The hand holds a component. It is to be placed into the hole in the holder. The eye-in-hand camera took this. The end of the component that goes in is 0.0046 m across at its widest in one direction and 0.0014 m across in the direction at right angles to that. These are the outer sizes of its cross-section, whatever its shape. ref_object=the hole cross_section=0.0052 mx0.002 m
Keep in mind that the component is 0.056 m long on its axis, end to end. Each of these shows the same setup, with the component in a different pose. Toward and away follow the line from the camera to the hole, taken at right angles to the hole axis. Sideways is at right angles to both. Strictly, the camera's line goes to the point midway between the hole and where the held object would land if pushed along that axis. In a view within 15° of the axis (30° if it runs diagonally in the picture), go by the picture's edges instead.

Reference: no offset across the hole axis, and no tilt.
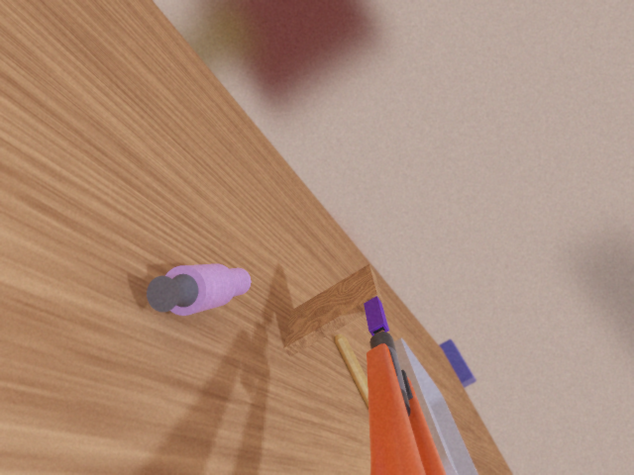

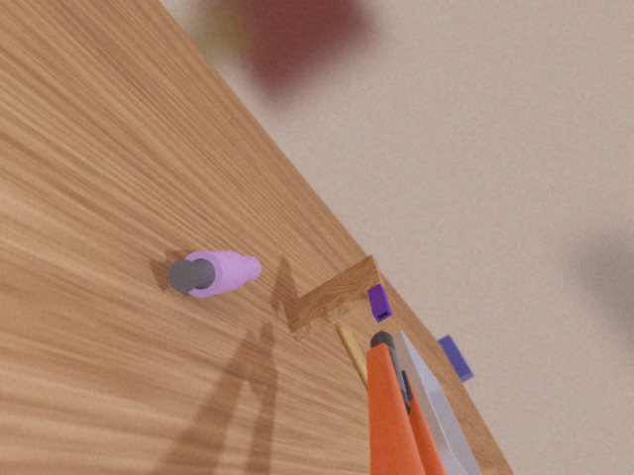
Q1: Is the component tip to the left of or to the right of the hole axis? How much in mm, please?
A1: 3.6 mm left

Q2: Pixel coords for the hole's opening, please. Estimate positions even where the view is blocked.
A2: (382, 315)

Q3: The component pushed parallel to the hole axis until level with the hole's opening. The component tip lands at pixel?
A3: (376, 319)

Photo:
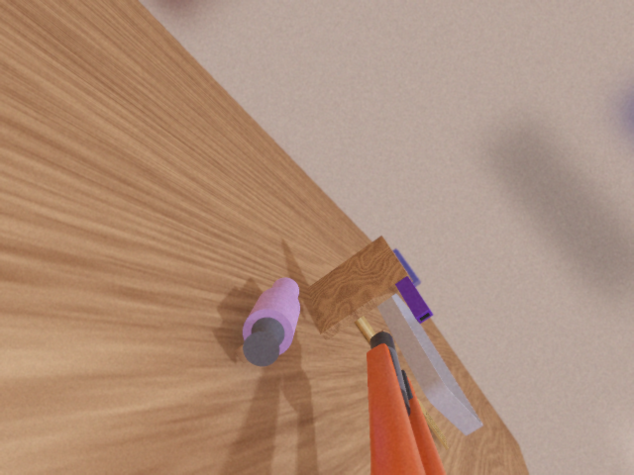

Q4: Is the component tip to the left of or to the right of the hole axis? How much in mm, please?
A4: 22.7 mm left

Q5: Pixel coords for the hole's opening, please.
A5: (424, 317)

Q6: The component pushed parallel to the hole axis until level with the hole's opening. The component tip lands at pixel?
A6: (373, 319)

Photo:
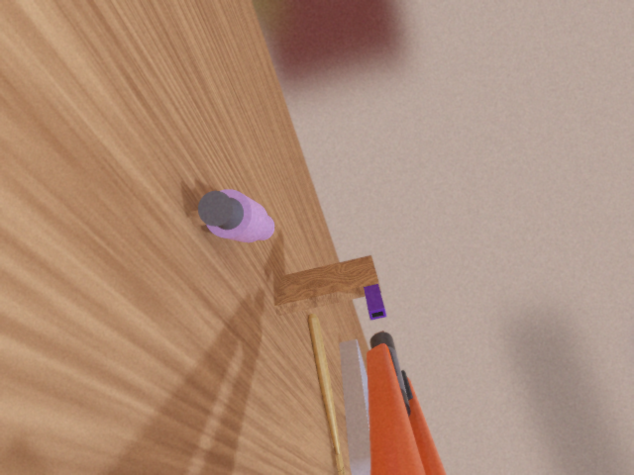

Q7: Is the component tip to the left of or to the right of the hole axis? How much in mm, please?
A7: 1.0 mm left

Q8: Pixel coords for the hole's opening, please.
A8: (377, 314)

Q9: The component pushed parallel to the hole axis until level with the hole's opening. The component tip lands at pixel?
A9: (377, 321)

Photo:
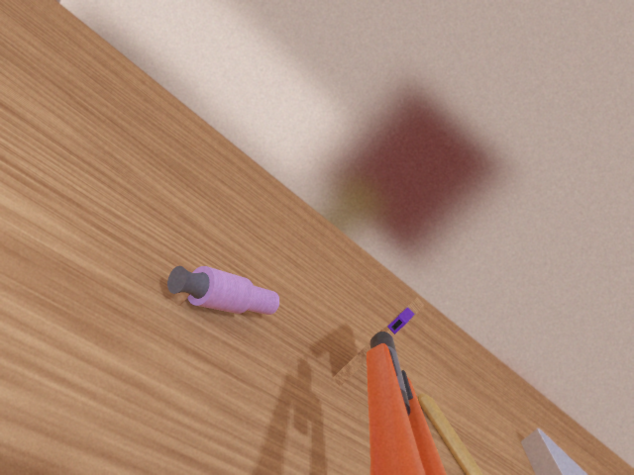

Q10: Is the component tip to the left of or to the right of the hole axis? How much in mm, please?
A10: 7.0 mm left

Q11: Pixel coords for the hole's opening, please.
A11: (396, 324)

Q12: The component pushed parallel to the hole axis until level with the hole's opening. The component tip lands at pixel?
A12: (382, 330)

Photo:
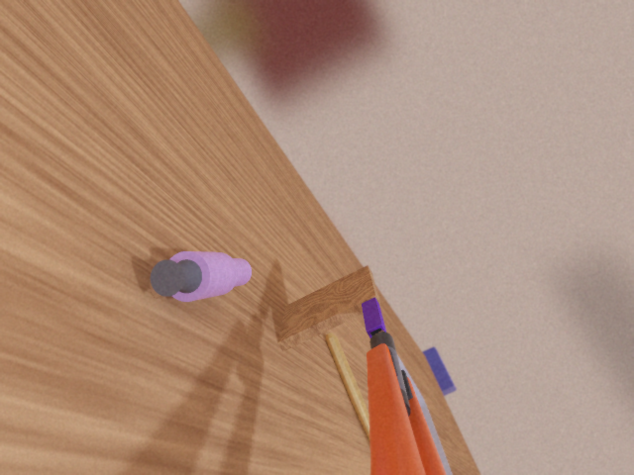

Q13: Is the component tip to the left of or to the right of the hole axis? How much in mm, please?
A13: 1.4 mm right

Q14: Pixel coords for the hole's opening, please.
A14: (376, 332)

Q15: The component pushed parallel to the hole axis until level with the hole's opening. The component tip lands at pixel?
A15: (379, 331)

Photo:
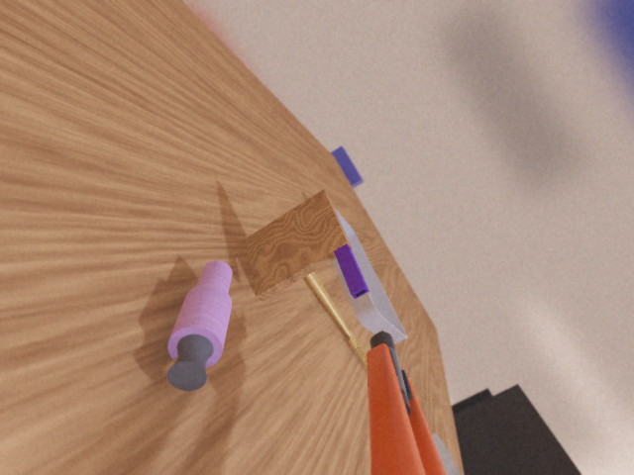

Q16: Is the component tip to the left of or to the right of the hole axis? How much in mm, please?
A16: 1.1 mm right

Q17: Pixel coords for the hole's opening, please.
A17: (360, 293)

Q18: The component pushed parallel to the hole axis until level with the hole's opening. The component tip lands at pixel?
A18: (363, 295)

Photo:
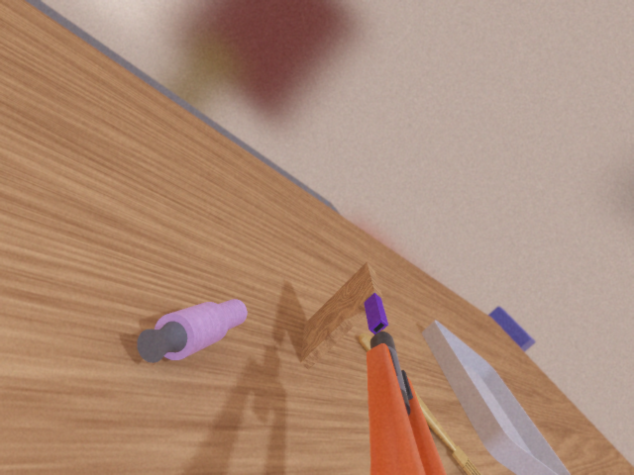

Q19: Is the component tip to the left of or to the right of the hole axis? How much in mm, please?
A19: 0.2 mm left

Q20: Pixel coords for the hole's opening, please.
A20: (378, 327)

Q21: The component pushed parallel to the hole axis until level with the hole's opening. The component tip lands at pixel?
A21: (378, 327)
